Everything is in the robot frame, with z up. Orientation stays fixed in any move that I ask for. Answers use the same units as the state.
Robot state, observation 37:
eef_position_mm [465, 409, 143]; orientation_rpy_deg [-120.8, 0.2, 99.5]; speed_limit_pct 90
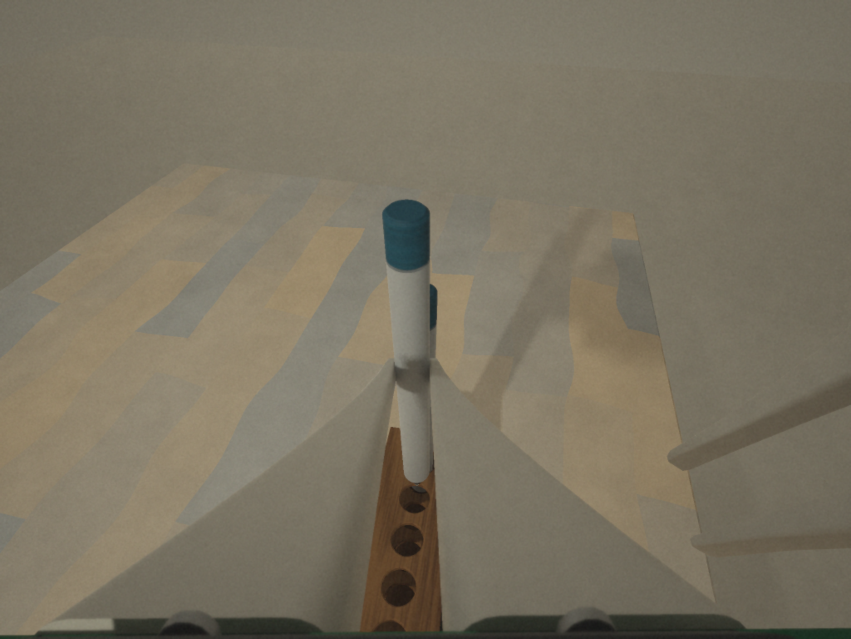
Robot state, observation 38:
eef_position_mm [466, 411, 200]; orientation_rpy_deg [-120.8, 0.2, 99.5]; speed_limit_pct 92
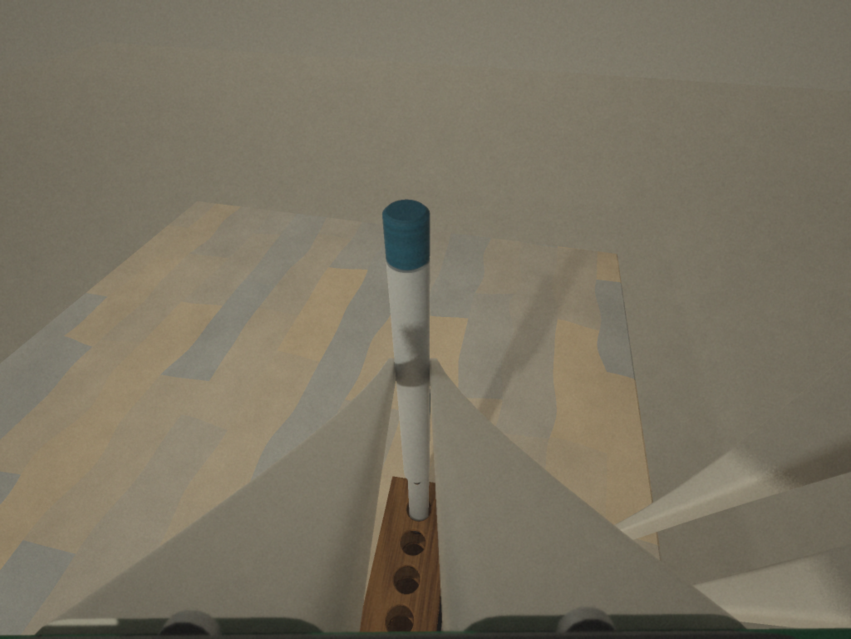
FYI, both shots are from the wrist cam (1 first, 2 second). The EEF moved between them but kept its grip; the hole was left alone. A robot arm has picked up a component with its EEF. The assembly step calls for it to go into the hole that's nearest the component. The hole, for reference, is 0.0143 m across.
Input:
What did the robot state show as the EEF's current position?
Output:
[466, 411, 200]

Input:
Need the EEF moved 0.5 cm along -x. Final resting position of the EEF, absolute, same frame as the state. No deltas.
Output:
[461, 411, 200]

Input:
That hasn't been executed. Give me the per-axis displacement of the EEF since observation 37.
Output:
[1, 2, 57]

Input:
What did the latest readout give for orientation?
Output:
[-120.8, 0.2, 99.5]
